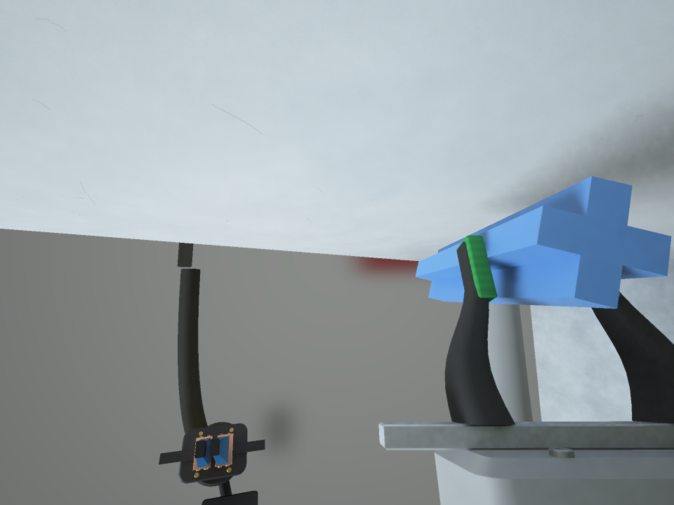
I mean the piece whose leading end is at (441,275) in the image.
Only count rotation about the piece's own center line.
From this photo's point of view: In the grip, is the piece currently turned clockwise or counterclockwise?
clockwise
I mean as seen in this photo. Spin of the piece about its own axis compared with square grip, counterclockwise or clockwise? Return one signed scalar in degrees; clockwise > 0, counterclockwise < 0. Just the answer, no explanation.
+15
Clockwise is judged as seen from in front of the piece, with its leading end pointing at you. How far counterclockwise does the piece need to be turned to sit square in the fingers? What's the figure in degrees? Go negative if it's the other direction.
-15
